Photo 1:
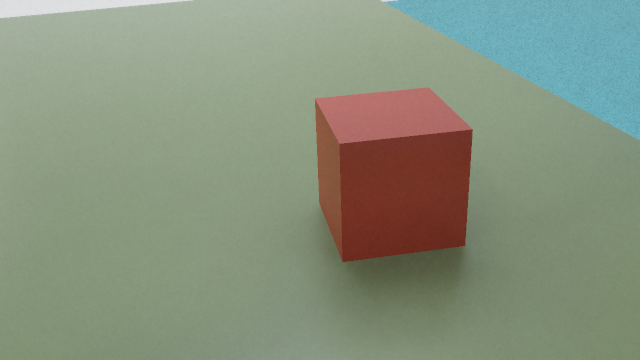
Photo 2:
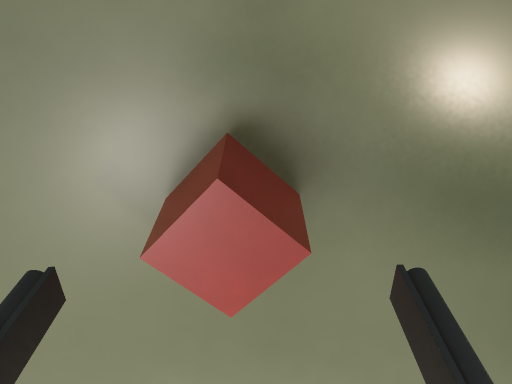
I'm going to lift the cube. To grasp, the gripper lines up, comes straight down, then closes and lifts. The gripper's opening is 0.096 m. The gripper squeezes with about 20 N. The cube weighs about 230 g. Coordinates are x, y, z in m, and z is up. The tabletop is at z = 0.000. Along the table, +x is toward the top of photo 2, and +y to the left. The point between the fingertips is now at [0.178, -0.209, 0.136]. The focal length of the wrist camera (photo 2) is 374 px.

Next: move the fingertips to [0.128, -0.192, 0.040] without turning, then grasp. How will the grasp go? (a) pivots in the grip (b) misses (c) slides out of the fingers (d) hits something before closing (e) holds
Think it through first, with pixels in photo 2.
Open fingertips: [130, 234] and [296, 233]
Their height above the table: 0.040 m
Way in: a finger hits the cube at [301, 249].
Answer: d
